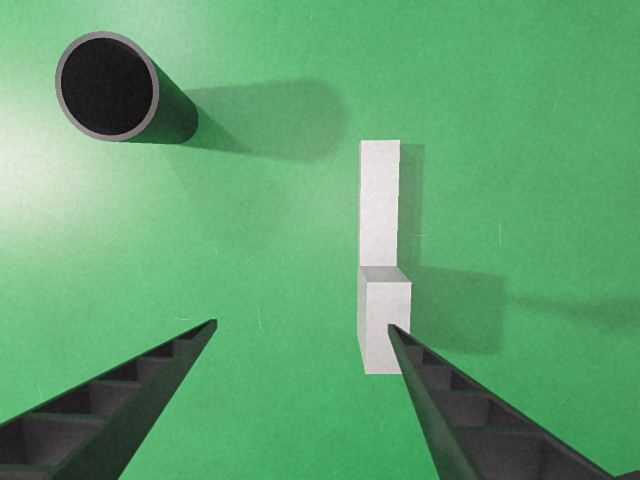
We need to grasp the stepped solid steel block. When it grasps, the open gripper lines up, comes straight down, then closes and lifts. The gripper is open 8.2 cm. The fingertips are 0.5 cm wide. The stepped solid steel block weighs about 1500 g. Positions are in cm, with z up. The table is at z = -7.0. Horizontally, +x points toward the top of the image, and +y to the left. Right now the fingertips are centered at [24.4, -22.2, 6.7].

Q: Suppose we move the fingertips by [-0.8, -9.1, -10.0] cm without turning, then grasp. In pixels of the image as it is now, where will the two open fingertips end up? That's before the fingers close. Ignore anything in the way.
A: [375, 284] and [482, 286]

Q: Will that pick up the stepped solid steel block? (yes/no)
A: no
